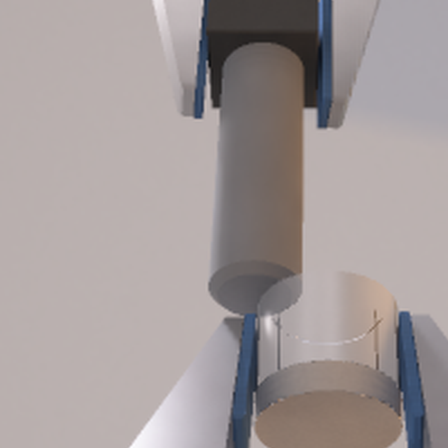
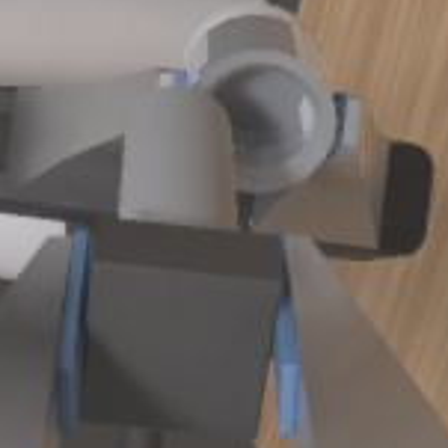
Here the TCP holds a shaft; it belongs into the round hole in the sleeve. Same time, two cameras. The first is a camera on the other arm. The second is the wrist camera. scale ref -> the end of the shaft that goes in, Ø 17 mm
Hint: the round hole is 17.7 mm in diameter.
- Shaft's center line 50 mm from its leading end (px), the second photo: (177, 275)
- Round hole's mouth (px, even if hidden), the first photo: (327, 311)
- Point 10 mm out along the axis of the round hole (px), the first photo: (327, 267)
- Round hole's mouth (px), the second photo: (259, 122)
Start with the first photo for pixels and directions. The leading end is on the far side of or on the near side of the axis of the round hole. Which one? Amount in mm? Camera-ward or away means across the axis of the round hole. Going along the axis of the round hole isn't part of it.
Near side, 2 mm
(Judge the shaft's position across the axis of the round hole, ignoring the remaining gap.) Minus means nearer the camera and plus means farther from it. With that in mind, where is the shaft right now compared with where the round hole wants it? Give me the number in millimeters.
-2 mm
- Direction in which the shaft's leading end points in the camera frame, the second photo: [0.01, -0.45, 0.89]
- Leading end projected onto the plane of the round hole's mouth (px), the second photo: (178, 125)
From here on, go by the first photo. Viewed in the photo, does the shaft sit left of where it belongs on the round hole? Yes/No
Yes
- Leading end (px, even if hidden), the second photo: (178, 129)
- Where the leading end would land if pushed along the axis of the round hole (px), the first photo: (254, 304)
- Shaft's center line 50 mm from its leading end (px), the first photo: (262, 97)
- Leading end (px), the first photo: (255, 296)
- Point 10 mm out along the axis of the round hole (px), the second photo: (262, 146)
